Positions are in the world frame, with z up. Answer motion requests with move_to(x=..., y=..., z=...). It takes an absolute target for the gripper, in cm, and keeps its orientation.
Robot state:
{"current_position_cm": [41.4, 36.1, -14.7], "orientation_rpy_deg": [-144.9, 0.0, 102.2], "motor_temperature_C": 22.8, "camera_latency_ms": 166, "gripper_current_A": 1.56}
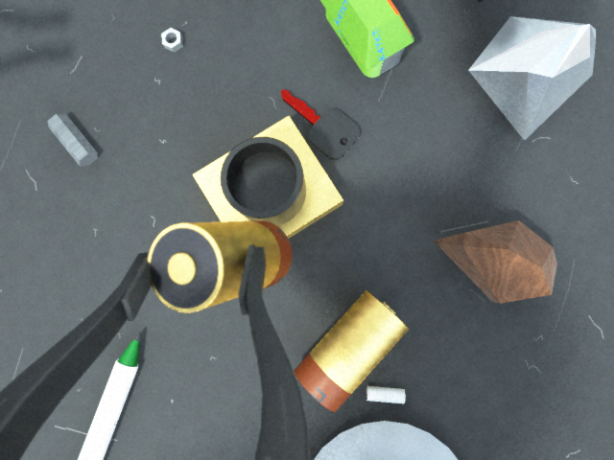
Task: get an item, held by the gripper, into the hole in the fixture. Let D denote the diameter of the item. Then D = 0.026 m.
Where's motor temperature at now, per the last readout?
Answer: 22.8 C
